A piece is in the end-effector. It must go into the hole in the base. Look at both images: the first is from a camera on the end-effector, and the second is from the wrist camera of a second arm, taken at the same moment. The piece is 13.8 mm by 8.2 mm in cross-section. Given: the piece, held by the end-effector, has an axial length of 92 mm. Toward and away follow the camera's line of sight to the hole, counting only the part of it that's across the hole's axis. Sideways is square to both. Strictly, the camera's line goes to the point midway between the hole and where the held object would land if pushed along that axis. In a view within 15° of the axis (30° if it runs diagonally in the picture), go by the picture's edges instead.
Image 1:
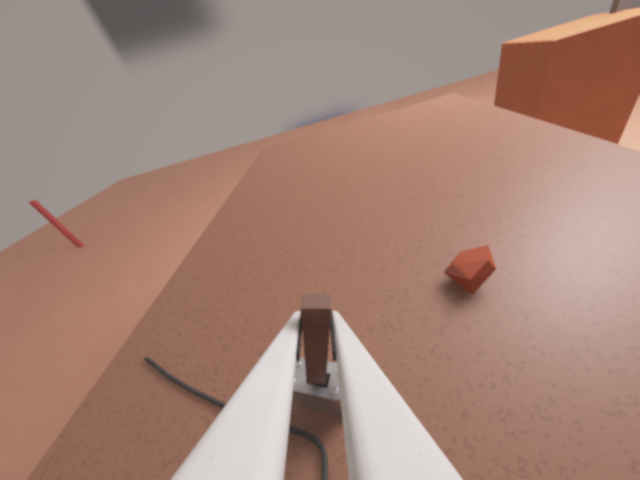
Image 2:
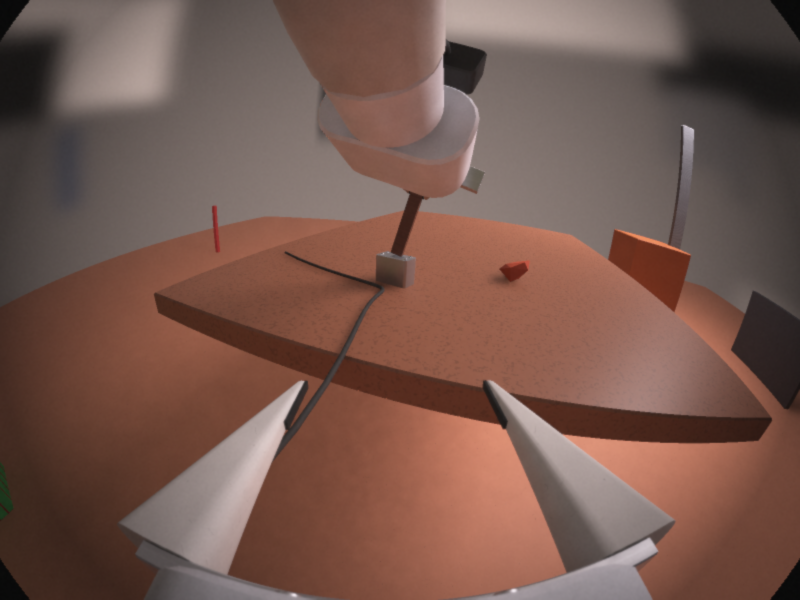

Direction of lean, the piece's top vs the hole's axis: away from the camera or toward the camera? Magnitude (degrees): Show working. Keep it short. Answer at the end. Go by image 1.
Bottom at (316, 377)
50 mm back along its center line: (316, 344)
If it were straight, that would be at (293, 339)
The difference has a component of 15.0 px toward the camera
At about 1.43 px/mm, that's 15.0 / 1.43 = 10.5 mm
Its top leans asin(10.5 / 50) = 12° that way, so its bottom points away from the camera
Answer: Toward, 12°
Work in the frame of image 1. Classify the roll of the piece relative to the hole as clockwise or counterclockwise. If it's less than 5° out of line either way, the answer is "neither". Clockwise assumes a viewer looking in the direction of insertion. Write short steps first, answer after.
Across its bottom, its midline runs from (306, 377) to (325, 377)
Matched to the hole, that would run from (307, 374) to (325, 380)
So it's rolled about 17° counterclockwise
Answer: Counterclockwise
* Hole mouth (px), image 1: (319, 378)
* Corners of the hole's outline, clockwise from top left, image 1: (311, 369), (330, 373), (327, 388), (307, 384)
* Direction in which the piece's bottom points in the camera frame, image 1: [-0.01, 0.75, 0.66]
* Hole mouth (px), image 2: (397, 256)
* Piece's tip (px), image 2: (396, 253)
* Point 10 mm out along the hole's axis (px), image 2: (398, 248)
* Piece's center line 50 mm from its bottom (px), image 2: (410, 214)
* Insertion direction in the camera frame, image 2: [-0.06, 0.92, 0.39]
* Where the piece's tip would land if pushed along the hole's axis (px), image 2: (396, 256)
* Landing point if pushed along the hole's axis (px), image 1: (317, 379)
